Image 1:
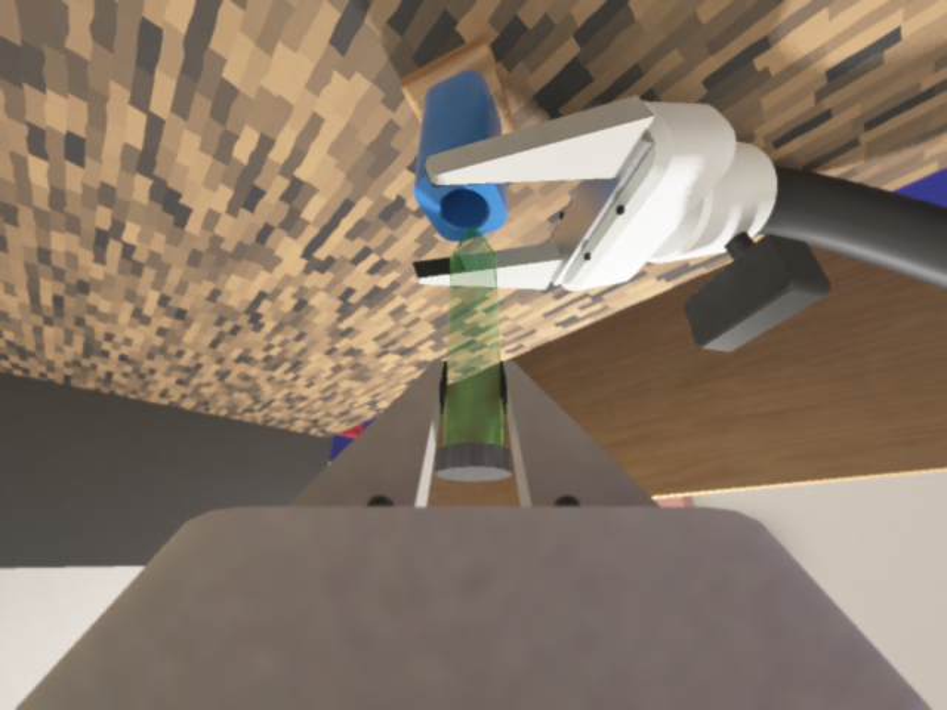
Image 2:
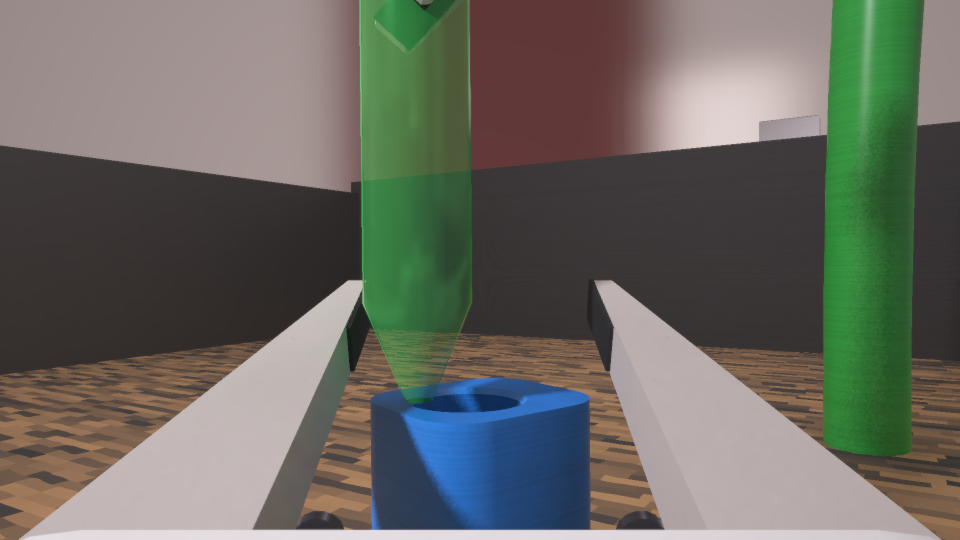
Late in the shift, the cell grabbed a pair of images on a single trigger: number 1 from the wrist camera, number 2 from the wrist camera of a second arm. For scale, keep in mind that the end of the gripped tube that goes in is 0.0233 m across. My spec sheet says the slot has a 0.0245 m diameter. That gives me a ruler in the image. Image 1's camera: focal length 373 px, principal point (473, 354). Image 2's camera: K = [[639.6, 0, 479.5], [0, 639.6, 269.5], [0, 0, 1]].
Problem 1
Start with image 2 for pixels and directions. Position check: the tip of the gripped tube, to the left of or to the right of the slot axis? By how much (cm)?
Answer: 1.06 cm left
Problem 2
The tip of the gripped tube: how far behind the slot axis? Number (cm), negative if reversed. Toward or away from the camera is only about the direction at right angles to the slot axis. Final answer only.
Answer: -0.69
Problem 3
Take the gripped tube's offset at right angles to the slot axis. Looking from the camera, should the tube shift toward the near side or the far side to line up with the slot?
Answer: Far side
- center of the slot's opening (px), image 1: (463, 211)
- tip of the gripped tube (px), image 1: (473, 230)
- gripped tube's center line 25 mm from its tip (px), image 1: (473, 266)
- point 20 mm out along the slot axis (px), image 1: (463, 239)
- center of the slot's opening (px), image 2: (467, 398)
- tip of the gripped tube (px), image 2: (418, 400)
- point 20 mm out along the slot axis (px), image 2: (466, 310)
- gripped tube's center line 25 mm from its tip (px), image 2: (417, 283)
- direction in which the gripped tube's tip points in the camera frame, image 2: [0.01, 1.00, 0.01]
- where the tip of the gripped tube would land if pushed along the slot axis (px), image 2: (419, 406)
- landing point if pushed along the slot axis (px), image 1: (473, 228)
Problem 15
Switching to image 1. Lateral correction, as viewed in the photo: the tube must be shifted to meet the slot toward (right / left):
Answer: Left
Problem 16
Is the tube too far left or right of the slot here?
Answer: right
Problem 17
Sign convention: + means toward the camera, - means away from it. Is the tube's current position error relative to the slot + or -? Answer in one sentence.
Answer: The error is -.
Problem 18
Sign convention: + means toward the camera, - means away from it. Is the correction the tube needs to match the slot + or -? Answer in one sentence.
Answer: The correction is +.
